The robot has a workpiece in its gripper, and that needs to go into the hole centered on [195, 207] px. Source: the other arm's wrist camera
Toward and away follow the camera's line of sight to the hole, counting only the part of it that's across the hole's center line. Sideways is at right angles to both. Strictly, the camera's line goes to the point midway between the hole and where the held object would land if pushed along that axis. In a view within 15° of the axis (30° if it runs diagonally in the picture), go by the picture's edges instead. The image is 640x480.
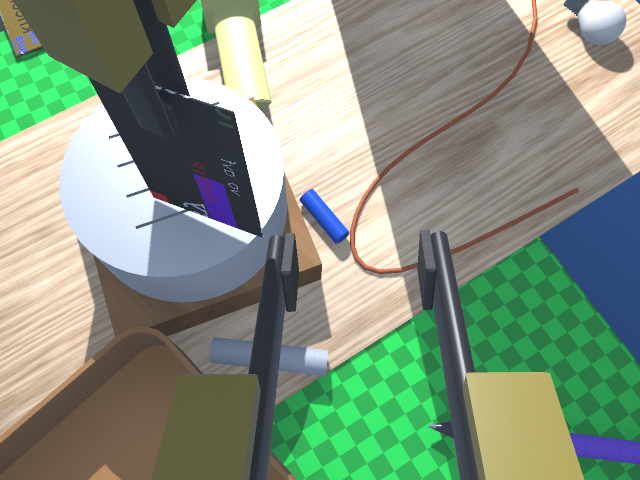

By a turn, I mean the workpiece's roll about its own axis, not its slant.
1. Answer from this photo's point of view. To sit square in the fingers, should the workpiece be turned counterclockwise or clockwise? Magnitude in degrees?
7 degrees clockwise
